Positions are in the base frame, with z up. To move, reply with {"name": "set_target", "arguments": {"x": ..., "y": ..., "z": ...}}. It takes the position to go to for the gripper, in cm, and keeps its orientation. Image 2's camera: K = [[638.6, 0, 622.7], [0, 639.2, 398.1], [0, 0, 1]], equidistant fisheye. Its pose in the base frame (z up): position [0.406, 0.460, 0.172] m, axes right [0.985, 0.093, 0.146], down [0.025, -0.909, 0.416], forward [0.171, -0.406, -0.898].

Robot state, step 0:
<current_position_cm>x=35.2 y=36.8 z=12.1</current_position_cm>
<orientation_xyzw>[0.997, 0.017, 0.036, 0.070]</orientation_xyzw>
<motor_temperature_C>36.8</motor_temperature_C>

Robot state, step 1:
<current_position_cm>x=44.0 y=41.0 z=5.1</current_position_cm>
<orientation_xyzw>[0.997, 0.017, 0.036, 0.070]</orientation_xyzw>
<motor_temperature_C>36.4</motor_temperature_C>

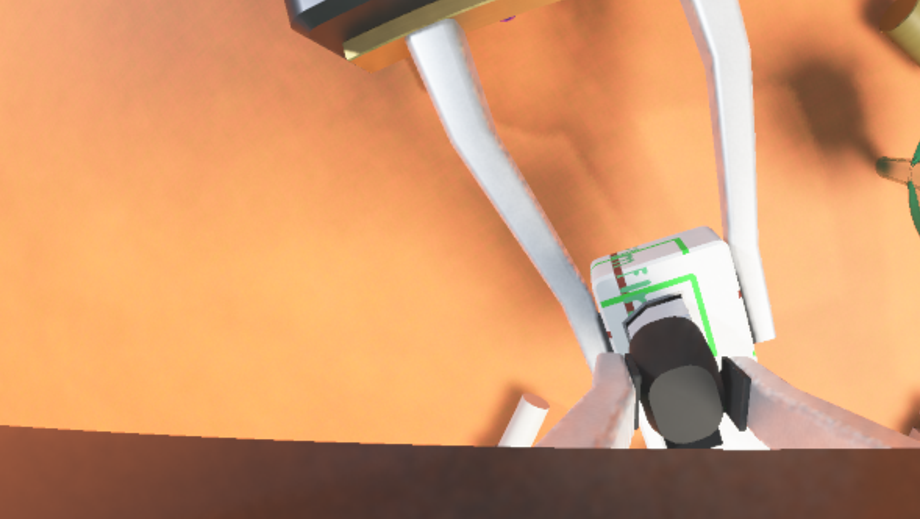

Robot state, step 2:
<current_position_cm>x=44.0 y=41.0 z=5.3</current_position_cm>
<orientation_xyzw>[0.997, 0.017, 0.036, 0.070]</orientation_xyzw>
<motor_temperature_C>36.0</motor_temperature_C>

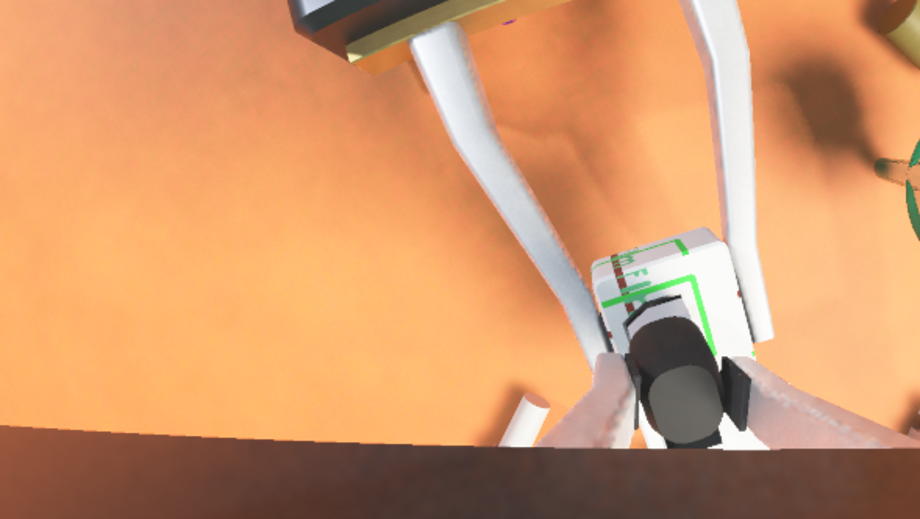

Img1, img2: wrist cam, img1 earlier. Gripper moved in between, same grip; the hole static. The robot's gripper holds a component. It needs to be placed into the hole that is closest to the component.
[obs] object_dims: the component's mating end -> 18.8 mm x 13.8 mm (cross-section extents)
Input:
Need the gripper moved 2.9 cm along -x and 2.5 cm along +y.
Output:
{"name": "set_target", "arguments": {"x": 41.1, "y": 43.5, "z": 5.3}}
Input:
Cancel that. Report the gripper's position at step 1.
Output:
x=44.0 y=41.0 z=5.1
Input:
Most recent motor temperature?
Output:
36.0 C
